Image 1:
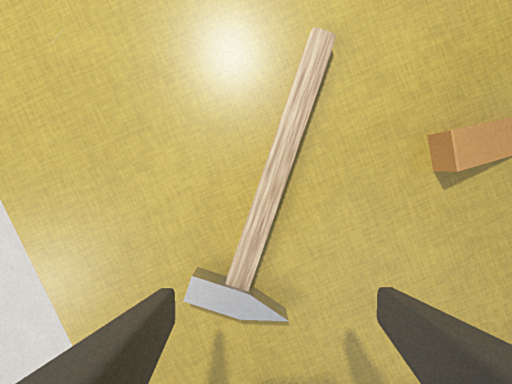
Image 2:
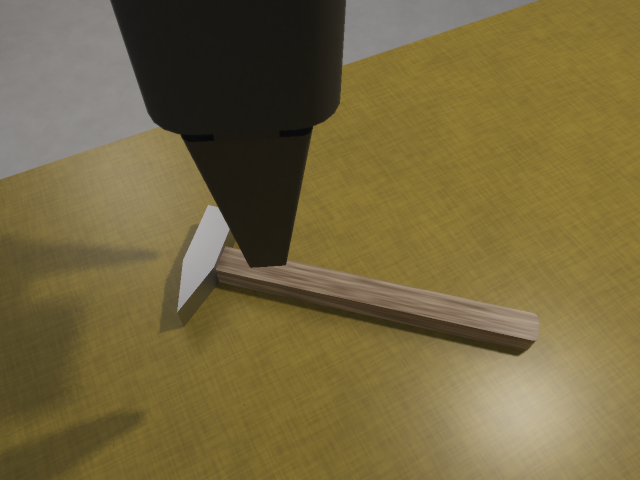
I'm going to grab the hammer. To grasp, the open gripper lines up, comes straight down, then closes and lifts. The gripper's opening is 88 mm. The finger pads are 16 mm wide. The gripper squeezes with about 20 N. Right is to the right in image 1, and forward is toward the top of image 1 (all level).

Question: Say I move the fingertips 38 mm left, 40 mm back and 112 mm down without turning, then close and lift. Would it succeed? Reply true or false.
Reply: true
